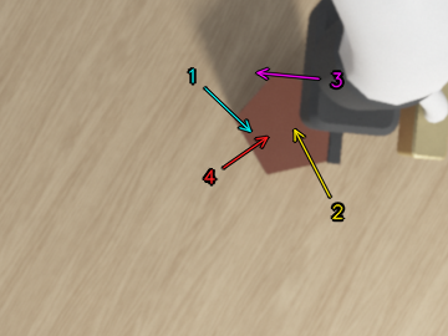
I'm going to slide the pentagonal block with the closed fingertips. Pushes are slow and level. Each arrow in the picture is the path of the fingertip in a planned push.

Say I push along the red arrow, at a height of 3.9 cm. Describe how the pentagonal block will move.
It slides along with almost no turn.

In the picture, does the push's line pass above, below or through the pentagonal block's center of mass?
Through it

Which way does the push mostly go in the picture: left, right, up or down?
right
